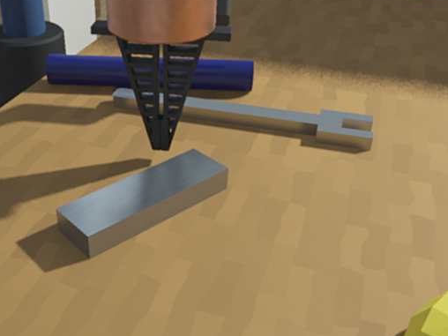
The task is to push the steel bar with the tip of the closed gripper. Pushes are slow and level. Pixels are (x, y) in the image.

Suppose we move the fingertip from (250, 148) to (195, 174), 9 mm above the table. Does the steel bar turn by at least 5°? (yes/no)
no
